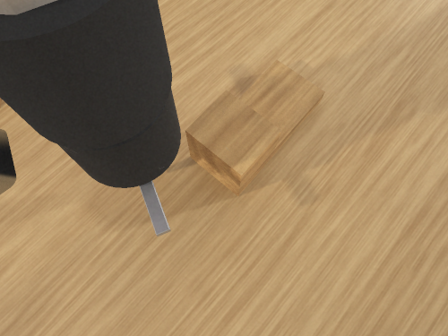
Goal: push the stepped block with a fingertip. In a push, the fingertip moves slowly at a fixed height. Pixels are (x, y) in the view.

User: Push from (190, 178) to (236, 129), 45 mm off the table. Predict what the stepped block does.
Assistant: It slides along with almost no turn.
